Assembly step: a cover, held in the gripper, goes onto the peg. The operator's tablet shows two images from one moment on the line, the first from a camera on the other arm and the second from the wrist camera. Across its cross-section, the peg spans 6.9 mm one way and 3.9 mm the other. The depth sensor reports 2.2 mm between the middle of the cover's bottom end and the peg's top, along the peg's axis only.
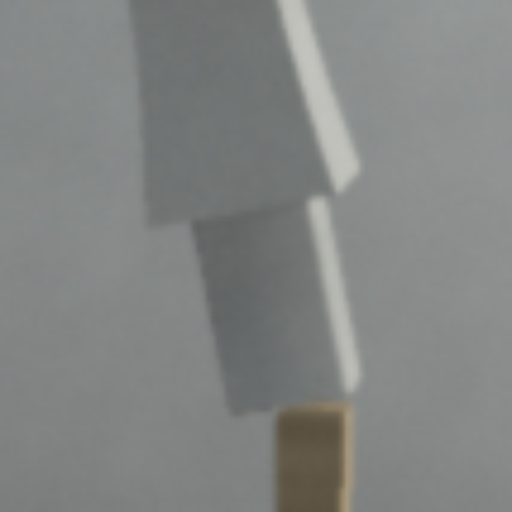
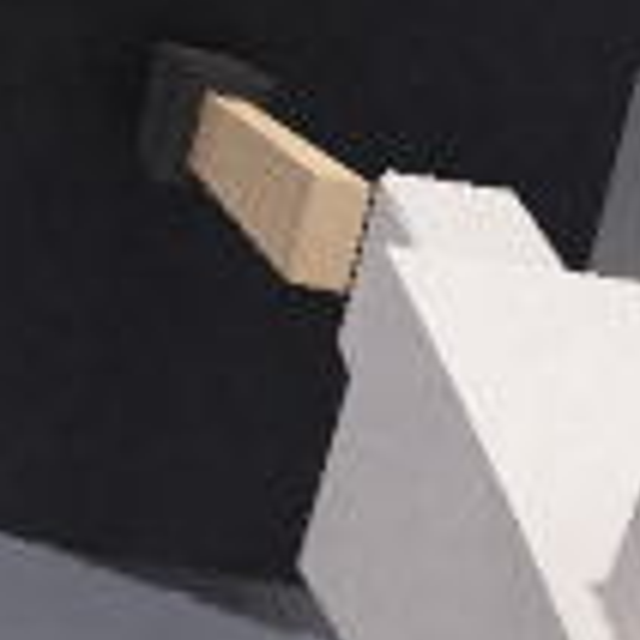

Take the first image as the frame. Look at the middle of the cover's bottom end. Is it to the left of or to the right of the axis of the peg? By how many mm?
Left, 2 mm

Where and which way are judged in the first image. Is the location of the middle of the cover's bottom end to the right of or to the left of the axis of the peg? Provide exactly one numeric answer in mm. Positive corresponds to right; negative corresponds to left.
-2

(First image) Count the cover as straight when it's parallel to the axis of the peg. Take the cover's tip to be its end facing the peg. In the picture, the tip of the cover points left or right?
right

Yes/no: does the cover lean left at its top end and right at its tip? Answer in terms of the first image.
yes

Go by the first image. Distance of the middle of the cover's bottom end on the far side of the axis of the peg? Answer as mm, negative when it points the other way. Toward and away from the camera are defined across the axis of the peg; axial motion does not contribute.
-6

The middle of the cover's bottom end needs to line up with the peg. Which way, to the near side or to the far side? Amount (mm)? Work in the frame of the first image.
Far side, 6 mm

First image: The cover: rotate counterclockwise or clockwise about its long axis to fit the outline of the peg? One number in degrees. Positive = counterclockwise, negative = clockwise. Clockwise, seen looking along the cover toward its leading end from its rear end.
-4

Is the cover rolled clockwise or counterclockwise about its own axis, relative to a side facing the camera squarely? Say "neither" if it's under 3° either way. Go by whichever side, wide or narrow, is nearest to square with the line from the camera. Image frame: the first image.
Clockwise

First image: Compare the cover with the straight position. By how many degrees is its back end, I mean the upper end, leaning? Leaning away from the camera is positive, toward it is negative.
+2°

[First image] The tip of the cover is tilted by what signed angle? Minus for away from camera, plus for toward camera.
+2°

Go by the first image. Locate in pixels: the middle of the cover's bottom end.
(296, 397)

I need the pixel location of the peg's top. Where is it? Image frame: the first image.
(314, 404)

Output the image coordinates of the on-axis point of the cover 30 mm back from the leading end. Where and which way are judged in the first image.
(235, 95)

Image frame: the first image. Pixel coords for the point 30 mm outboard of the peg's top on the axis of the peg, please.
(322, 106)

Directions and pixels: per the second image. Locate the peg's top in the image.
(330, 233)

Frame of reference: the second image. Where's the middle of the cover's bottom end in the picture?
(426, 269)

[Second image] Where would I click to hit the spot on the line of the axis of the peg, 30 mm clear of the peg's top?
(472, 362)

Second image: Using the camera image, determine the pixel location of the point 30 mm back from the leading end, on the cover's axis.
(558, 548)

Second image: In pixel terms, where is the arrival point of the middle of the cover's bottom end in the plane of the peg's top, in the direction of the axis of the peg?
(417, 262)

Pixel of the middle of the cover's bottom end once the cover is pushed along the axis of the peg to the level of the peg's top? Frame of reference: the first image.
(296, 419)
